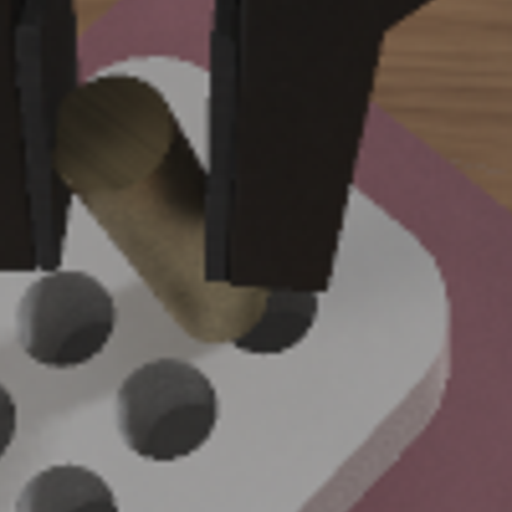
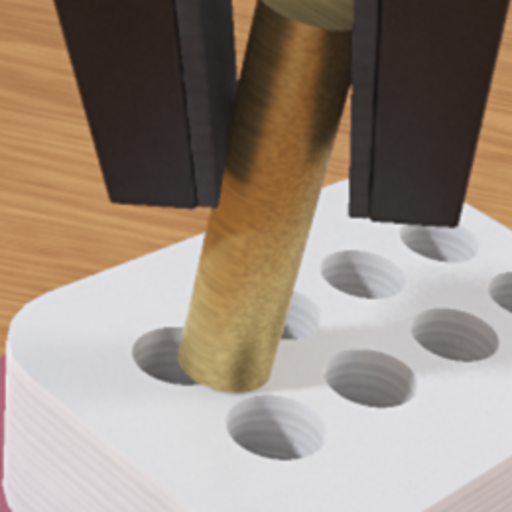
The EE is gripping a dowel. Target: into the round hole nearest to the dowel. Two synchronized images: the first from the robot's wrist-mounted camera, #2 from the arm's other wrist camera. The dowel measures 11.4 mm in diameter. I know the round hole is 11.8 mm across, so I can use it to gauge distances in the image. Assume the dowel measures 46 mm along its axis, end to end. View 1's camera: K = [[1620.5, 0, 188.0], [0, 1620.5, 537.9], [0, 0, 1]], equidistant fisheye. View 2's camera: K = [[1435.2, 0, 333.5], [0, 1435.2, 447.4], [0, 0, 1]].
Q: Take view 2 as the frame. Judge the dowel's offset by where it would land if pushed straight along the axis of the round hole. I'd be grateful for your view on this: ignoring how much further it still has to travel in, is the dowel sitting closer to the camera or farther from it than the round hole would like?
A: closer
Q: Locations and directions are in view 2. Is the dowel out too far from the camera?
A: No
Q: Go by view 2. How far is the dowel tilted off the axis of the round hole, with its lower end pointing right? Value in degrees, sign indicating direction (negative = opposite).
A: -4
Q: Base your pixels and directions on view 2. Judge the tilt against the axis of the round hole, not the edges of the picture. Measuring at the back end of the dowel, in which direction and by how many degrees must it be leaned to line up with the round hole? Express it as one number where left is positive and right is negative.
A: +4°
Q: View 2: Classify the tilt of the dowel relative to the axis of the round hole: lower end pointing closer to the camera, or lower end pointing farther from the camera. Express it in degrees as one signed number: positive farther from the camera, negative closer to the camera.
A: 0
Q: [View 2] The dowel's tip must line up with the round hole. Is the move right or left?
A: left
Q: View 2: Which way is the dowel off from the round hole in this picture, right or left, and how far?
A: Right, 5 mm
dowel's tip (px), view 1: [218, 295]
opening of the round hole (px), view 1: [265, 304]
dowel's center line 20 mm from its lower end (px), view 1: [177, 234]
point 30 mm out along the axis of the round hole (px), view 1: [232, 205]
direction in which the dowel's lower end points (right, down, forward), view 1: [0.23, 0.17, 0.96]
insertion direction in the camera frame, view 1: [0.15, 0.18, 0.97]
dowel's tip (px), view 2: [224, 362]
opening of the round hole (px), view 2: [181, 355]
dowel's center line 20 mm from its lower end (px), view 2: [260, 221]
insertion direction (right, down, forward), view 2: [-0.17, 0.76, 0.63]
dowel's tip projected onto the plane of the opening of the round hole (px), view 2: [224, 366]
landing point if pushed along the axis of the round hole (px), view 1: [219, 297]
